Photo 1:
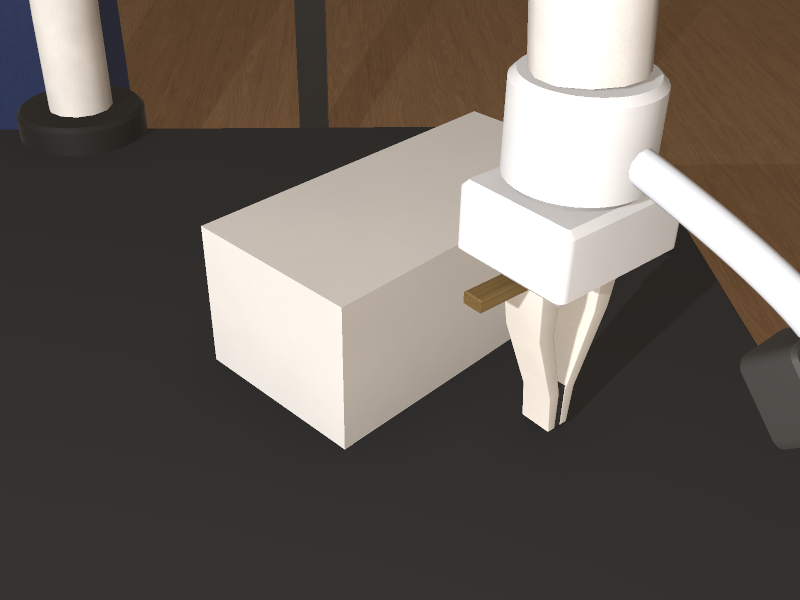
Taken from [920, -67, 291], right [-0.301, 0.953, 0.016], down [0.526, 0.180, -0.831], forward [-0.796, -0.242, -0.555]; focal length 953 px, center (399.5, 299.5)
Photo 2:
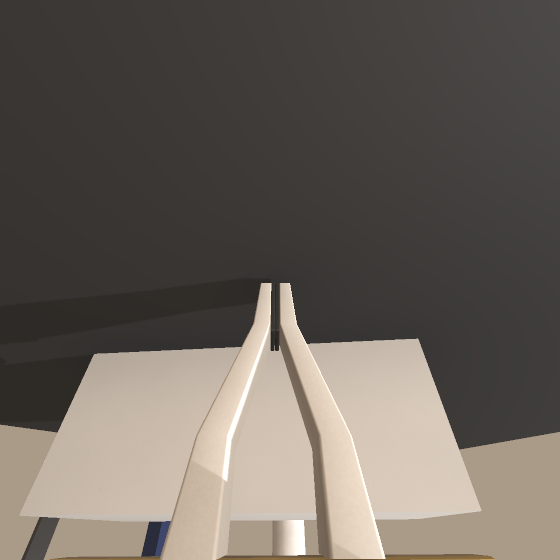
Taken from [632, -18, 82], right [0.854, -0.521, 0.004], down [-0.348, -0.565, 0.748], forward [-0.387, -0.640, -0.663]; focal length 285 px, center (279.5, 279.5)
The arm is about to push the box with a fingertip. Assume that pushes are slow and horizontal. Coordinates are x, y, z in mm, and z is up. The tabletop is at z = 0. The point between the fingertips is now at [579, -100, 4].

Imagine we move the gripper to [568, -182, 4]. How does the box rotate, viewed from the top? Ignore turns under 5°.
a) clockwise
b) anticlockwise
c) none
a
